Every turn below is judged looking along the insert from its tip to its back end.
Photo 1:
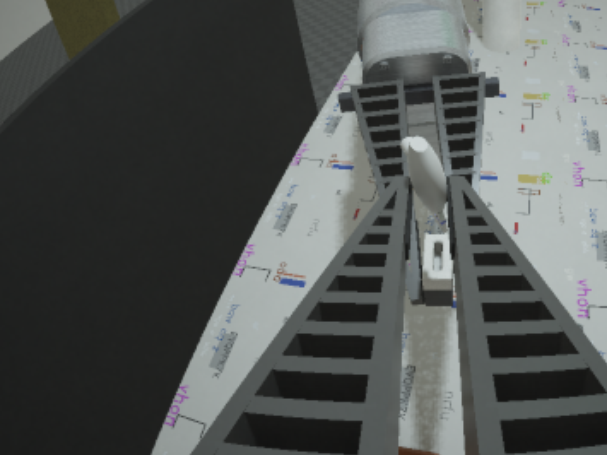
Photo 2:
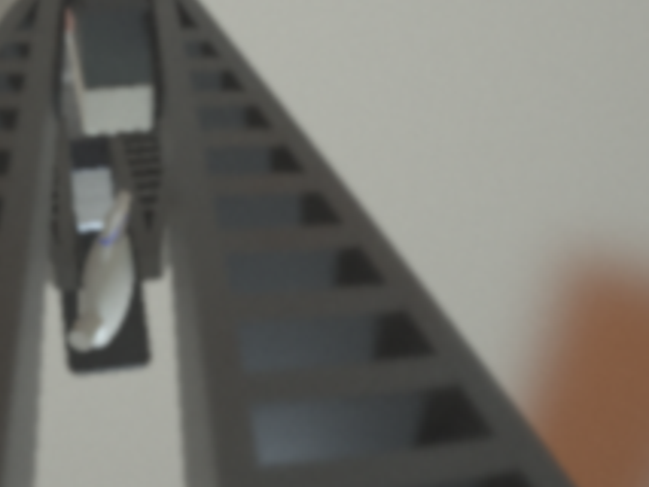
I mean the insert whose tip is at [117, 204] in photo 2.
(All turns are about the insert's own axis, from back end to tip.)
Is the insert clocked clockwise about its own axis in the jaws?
Yes

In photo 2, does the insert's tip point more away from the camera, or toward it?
Toward
